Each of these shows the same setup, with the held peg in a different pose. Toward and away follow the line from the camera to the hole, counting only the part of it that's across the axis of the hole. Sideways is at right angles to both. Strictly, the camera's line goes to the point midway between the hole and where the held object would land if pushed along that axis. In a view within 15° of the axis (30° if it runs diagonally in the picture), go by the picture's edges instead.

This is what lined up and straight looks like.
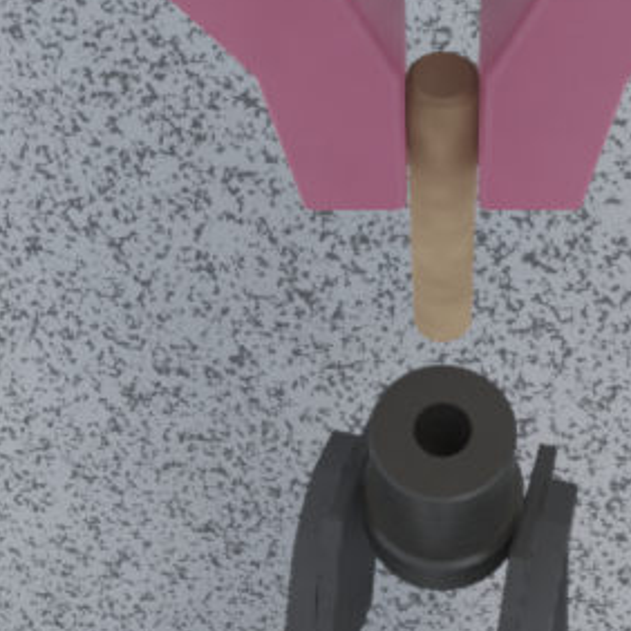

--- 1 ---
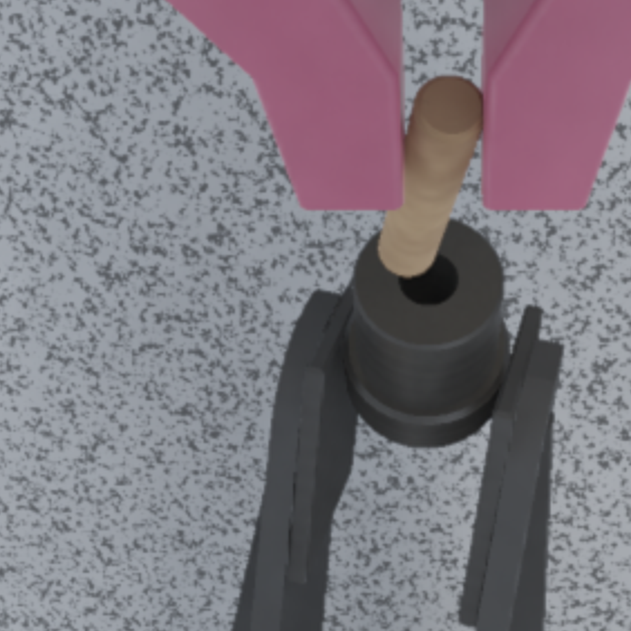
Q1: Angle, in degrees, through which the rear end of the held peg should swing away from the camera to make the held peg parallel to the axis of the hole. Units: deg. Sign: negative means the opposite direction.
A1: 13
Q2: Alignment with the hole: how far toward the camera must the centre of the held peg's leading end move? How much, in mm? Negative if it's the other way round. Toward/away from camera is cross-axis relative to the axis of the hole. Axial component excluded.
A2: -4
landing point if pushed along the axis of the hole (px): (406, 310)
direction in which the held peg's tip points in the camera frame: [-0.11, 0.35, 0.93]

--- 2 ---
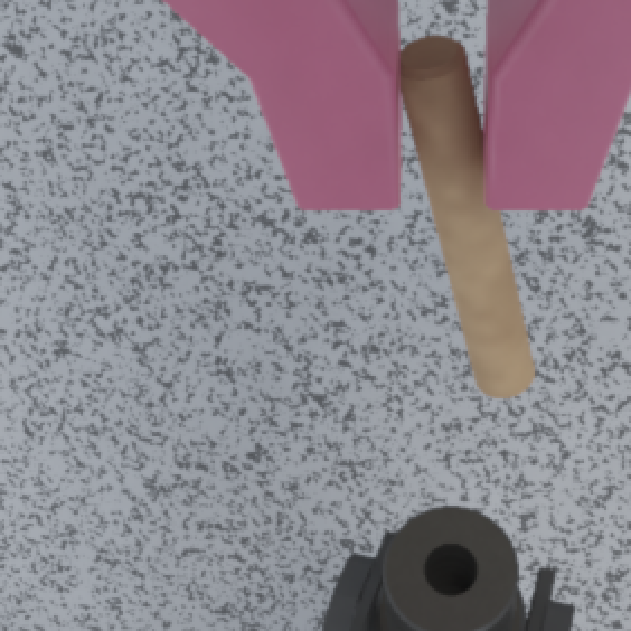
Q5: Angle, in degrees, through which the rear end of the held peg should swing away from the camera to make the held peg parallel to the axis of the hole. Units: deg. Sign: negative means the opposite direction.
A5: -14
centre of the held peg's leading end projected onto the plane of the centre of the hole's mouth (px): (491, 570)
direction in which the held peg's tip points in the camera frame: [0.19, 0.77, 0.62]

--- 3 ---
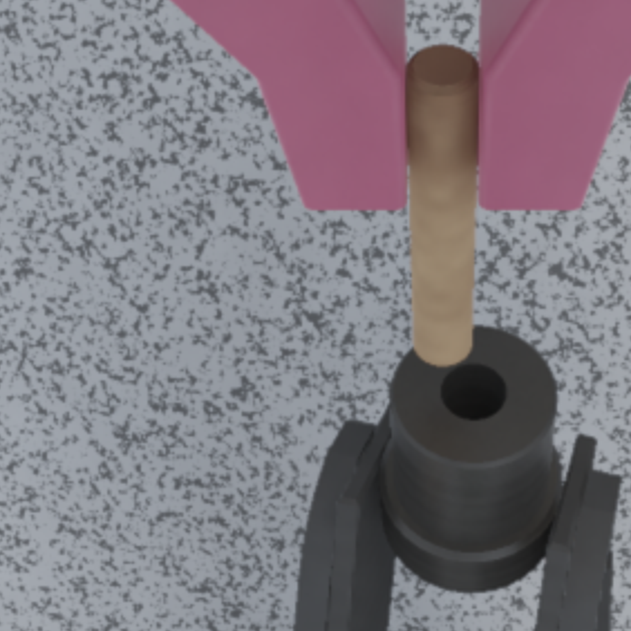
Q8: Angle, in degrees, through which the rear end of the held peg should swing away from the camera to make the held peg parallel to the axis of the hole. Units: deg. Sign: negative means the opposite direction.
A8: 0
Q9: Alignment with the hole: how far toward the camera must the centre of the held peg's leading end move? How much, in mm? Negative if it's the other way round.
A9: 1
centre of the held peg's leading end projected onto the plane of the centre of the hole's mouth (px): (442, 383)
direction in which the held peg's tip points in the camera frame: [0.00, 0.66, 0.75]

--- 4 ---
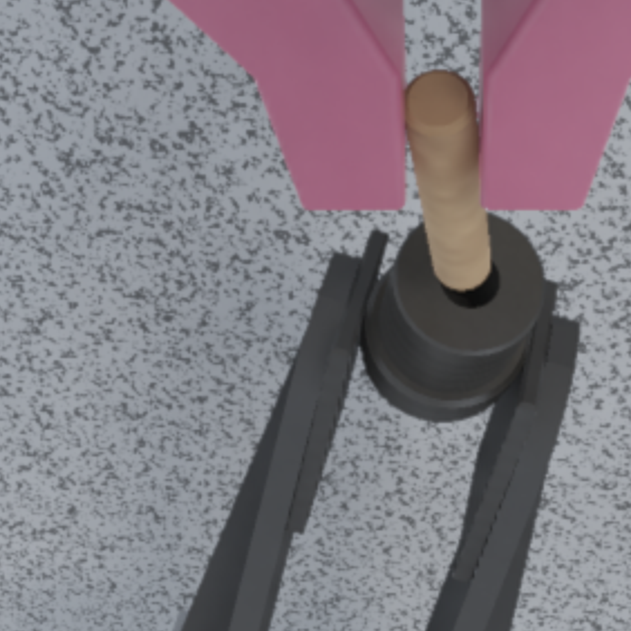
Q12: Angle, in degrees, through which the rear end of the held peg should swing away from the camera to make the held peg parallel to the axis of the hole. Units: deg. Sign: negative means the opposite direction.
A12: 5
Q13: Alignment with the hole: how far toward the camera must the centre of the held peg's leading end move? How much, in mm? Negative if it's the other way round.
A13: -3
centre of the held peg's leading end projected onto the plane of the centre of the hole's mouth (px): (446, 300)
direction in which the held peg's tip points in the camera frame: [0.06, 0.40, 0.92]

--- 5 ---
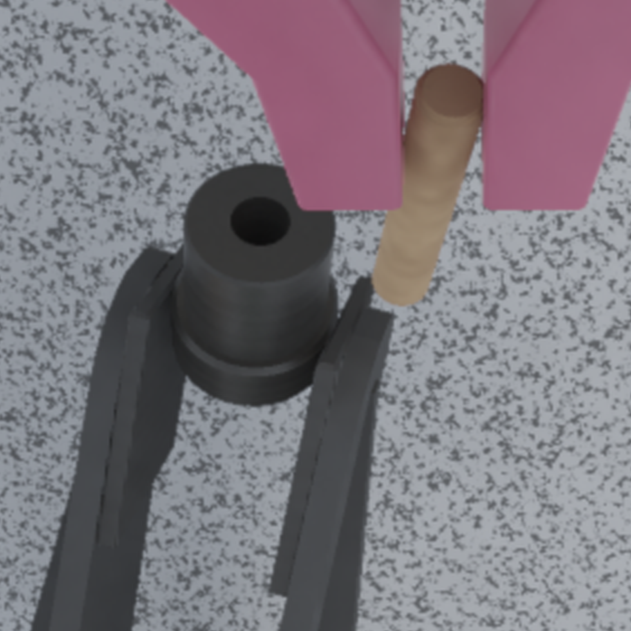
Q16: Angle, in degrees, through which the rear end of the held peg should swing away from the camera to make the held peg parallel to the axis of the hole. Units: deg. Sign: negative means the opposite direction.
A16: 10
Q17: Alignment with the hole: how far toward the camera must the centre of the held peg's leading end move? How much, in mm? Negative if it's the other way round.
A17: -13
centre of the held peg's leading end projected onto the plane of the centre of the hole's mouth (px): (388, 340)
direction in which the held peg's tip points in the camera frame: [-0.13, 0.46, 0.88]

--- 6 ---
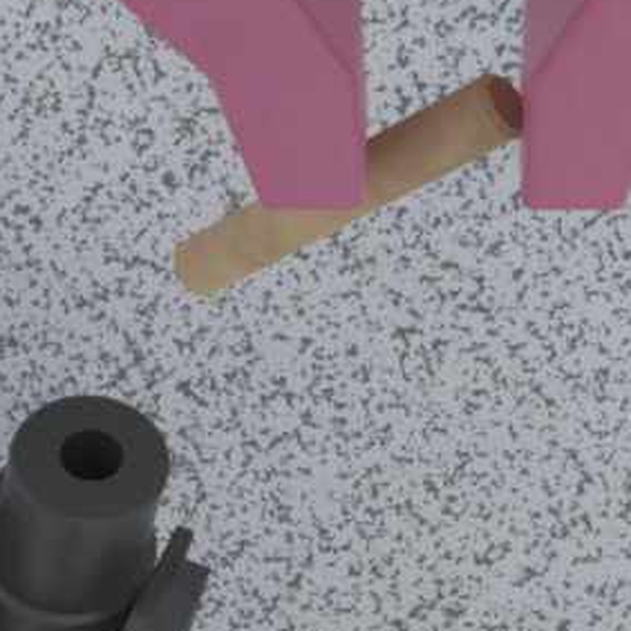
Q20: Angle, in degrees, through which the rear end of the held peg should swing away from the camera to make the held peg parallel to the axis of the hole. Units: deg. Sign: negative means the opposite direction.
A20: 10
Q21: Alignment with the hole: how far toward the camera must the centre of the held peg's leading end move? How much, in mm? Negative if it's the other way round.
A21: -1
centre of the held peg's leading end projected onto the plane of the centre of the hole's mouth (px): (135, 470)
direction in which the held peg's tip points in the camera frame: [-0.74, 0.39, 0.54]

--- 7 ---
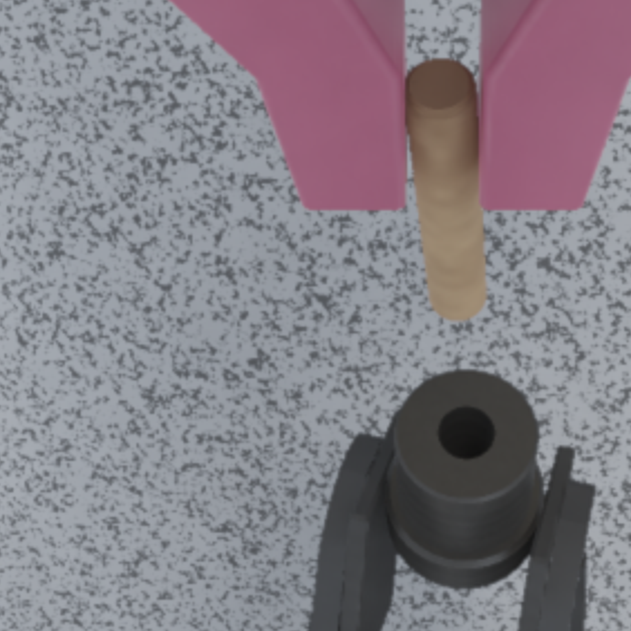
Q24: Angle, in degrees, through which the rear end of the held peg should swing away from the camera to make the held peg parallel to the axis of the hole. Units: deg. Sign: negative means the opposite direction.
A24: 5
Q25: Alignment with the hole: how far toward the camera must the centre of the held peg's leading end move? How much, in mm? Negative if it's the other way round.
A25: 1
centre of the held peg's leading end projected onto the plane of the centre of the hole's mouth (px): (455, 427)
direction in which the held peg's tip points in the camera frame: [0.05, 0.51, 0.86]
